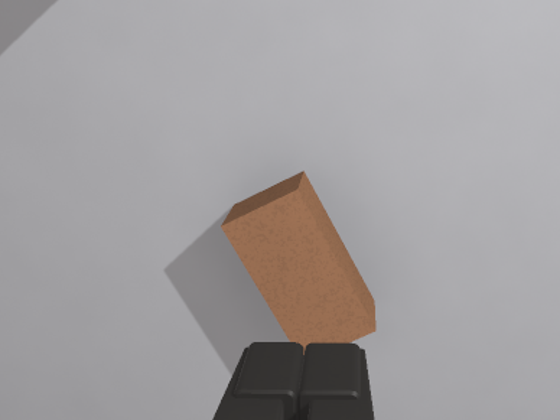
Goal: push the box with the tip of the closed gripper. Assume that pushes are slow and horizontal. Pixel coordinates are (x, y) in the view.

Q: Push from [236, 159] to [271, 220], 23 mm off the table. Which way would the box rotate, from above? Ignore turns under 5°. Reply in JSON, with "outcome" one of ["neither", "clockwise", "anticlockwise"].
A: {"outcome": "neither"}
